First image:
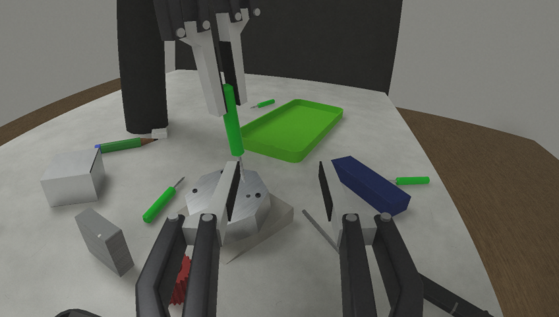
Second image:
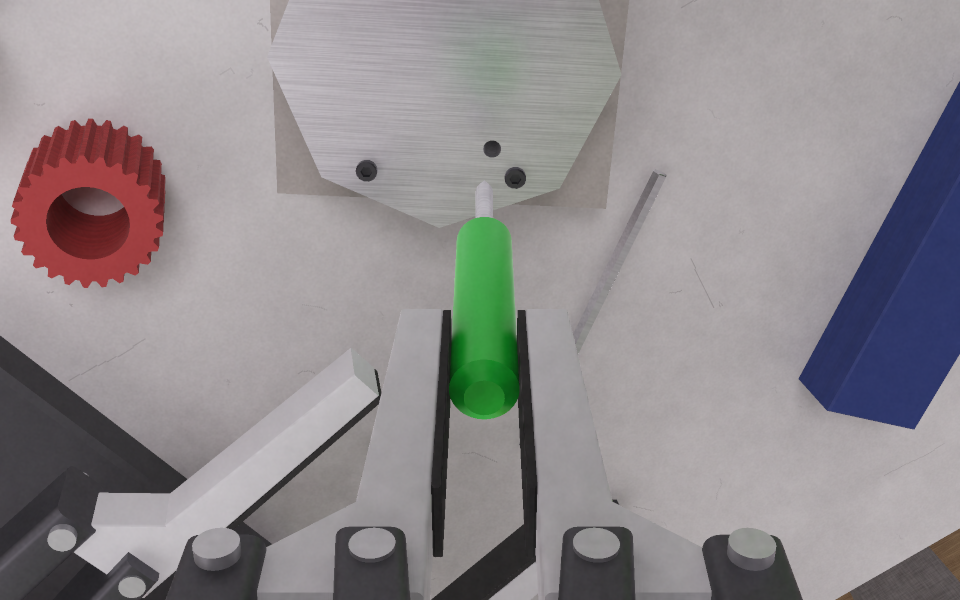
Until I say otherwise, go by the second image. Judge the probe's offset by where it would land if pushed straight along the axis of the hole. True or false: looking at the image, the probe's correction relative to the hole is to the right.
True
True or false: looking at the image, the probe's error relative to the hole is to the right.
False
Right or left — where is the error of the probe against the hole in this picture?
Left
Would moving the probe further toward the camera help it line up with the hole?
Yes
